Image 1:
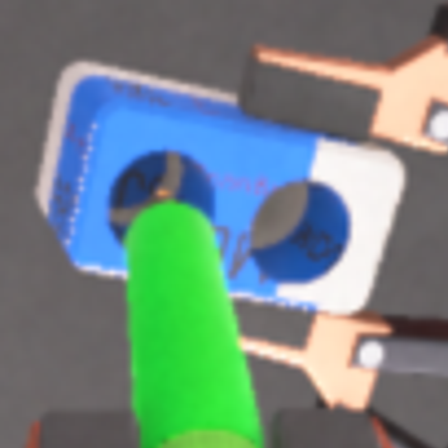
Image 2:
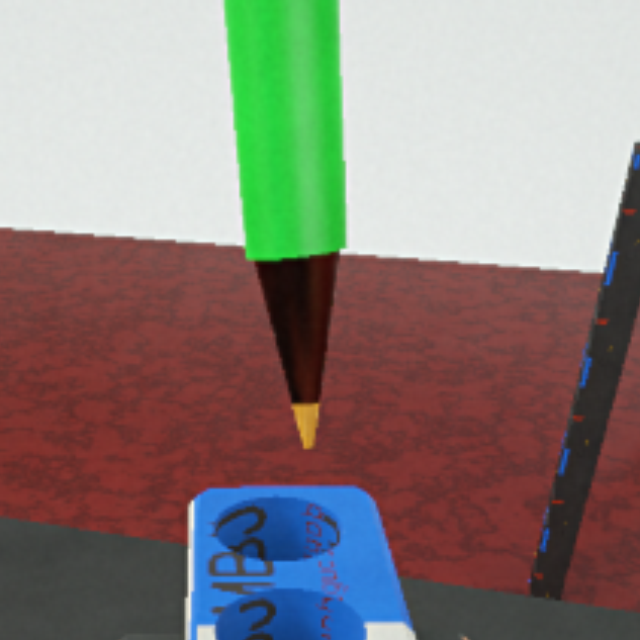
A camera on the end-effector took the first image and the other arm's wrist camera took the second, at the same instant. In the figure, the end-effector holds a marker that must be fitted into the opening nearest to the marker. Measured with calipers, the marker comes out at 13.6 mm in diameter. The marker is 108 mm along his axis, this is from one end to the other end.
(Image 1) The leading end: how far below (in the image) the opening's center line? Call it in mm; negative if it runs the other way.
-5.1
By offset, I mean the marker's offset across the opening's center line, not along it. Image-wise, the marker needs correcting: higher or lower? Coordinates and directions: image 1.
Lower
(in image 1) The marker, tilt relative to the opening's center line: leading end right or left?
Right
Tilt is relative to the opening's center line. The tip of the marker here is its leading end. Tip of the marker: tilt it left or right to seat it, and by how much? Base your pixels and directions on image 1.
Left by 11°
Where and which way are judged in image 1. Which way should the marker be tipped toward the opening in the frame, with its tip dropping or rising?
dropping
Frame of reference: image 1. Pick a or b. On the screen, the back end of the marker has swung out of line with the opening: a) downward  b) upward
a
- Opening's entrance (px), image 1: (161, 207)
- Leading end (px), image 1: (162, 194)
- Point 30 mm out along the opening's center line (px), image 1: (205, 256)
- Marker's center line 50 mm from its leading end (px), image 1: (179, 309)
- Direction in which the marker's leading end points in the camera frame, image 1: [-0.03, -0.51, 0.86]
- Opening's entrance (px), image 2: (278, 527)
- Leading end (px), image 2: (308, 446)
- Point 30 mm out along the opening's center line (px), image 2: (284, 323)
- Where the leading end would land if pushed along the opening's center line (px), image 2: (305, 515)
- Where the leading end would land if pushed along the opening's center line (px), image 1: (148, 178)
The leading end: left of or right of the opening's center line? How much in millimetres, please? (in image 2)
Right, 4.1 mm
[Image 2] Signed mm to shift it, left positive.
4.1 mm
